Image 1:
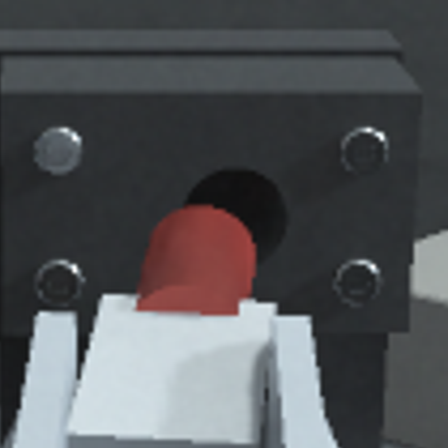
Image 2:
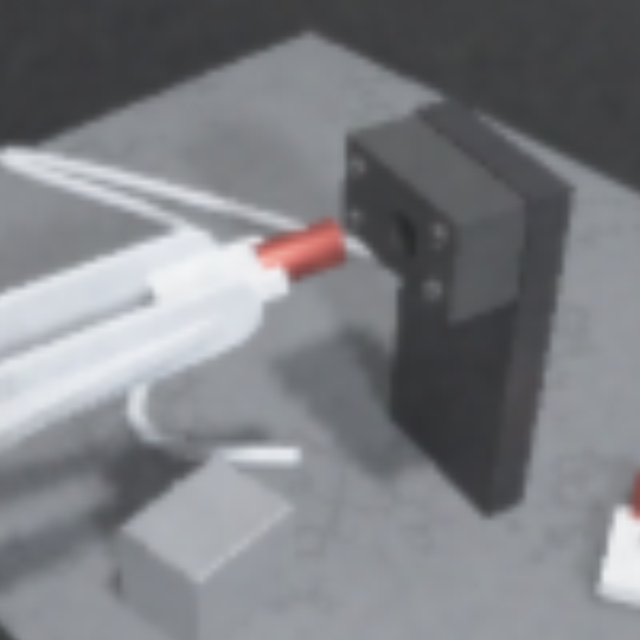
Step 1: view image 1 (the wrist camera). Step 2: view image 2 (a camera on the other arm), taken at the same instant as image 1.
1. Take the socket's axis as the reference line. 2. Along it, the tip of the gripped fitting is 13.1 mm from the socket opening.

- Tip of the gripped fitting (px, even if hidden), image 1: (201, 253)
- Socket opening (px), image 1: (234, 220)
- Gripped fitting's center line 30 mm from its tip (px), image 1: (171, 409)
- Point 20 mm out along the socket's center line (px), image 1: (254, 278)
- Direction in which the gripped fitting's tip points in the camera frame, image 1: [0.11, -0.50, 0.86]
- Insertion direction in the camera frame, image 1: [-0.04, -0.36, 0.93]
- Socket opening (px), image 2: (402, 234)
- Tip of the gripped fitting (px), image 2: (337, 240)
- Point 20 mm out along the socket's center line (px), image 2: (319, 261)
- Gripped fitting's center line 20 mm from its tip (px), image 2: (246, 272)
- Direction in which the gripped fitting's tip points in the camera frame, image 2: [0.91, -0.35, 0.21]
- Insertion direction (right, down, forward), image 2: [0.85, -0.32, 0.42]
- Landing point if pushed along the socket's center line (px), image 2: (391, 223)
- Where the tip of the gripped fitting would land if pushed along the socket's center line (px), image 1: (191, 217)

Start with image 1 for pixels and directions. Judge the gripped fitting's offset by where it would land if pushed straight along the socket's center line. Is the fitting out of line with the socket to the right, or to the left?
left

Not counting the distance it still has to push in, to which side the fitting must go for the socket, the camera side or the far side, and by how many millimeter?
To the far side, 2 mm.

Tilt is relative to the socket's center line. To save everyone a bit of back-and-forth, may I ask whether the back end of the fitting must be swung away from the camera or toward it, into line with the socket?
Toward

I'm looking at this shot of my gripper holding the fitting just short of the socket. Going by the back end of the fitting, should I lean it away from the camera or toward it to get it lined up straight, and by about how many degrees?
Toward the camera, 6°

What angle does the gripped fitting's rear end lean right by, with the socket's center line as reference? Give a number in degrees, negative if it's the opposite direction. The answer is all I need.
-11

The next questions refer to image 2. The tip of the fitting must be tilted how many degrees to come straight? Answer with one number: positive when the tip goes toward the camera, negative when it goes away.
-12°

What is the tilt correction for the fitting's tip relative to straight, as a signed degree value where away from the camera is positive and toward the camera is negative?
+12°
